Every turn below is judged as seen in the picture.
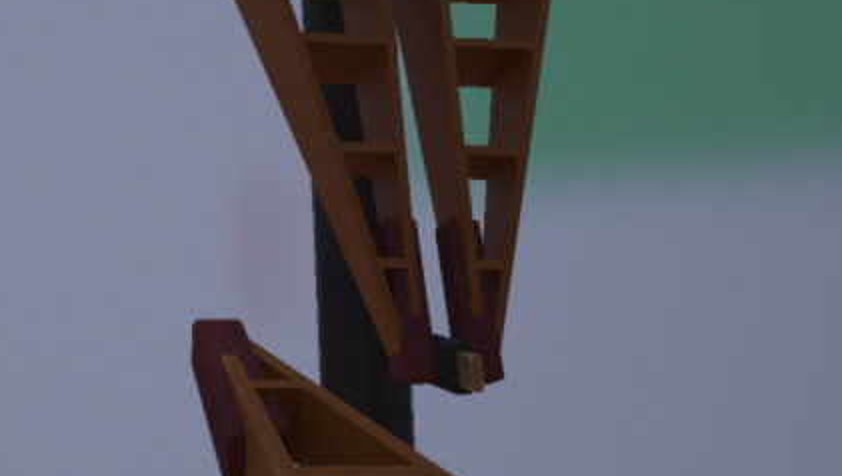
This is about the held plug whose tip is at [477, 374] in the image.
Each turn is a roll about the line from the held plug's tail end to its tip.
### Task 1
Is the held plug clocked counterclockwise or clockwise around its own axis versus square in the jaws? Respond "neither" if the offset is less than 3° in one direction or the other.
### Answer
Counterclockwise
